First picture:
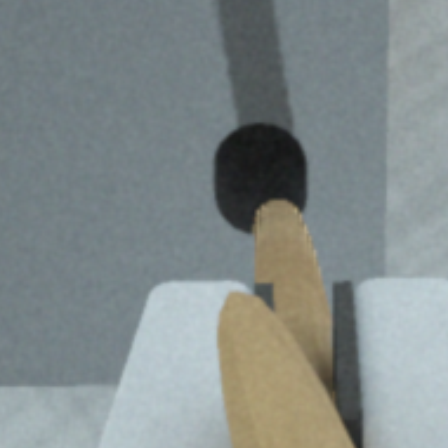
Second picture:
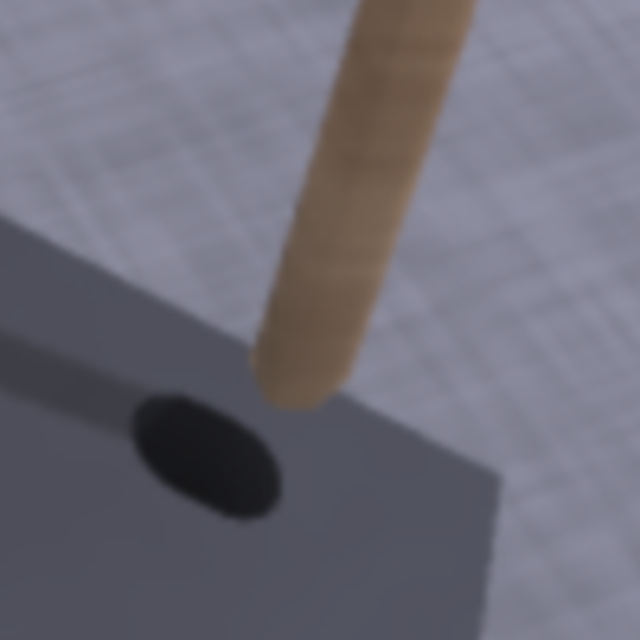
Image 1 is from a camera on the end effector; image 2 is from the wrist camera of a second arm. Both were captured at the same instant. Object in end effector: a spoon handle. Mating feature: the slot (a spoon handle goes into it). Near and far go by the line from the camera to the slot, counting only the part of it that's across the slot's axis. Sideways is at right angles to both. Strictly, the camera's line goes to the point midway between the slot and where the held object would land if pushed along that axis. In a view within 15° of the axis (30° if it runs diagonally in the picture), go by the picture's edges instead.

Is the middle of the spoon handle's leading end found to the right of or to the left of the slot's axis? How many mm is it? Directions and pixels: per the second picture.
2.3 mm right
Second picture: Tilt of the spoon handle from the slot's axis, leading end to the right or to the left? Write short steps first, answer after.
Leading end at (291, 394)
30 mm back along its center line: (370, 150)
If it were straight, that would be at (459, 194)
The difference has a component of 96.1 px to the left
At about 11.6 px/mm, that's 96.1 / 11.6 = 8.3 mm
Its rear end leans asin(8.3 / 30) = 16° that way, so its leading end points to the right
Final answer: Right
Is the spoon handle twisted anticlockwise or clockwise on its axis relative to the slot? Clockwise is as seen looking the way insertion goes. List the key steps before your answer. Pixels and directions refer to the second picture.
Across its leading end, its midline runs from (262, 394) to (321, 394)
Matched to the slot, that would run from (261, 386) to (322, 402)
So it's rolled about 22° anticlockwise
Final answer: Anticlockwise
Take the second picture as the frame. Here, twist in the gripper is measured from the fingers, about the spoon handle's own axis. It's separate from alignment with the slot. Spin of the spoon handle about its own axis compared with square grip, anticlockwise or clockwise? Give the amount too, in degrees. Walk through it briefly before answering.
Across its leading end, its midline runs from (262, 394) to (321, 394)
Square in the fingers, that would run from (261, 386) to (322, 402)
So it's rolled about 22° anticlockwise
Final answer: 22° anticlockwise
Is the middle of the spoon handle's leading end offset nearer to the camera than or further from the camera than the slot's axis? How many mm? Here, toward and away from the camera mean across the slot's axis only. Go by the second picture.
4.0 mm further
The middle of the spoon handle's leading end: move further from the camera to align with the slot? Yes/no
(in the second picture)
No
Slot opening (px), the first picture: (260, 180)
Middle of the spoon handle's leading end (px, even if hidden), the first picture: (283, 233)
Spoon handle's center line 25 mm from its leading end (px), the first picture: (288, 265)
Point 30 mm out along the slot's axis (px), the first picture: (256, 281)
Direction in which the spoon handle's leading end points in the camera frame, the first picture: [-0.01, -0.23, 0.97]
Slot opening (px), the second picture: (207, 456)
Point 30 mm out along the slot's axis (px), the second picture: (366, 263)
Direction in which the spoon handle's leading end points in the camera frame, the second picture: [-0.27, 0.60, 0.75]
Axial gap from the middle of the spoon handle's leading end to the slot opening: 9.3 mm
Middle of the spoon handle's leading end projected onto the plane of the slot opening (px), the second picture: (244, 450)
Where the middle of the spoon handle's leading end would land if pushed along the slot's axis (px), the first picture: (283, 204)
